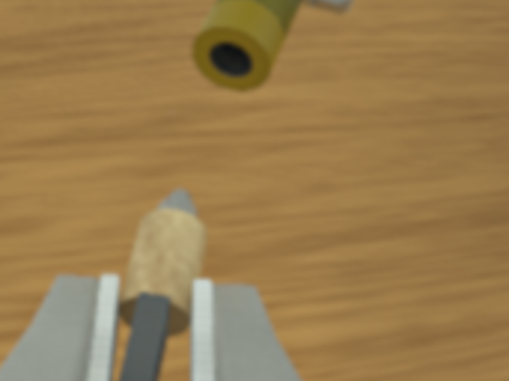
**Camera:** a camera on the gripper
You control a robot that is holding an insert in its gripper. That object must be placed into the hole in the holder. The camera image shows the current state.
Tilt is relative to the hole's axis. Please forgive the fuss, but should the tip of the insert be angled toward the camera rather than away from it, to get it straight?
Yes
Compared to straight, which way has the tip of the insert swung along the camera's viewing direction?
Away from the camera
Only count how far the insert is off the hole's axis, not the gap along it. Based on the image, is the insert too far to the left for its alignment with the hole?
No
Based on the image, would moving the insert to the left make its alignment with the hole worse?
No
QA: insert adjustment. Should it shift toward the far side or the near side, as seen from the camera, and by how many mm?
Near side, 2.7 mm
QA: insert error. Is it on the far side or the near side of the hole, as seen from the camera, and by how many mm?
Far side, 2.7 mm
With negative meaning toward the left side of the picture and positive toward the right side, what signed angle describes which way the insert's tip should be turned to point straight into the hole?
+10°
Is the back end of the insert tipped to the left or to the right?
right
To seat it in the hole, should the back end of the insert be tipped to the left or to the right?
left
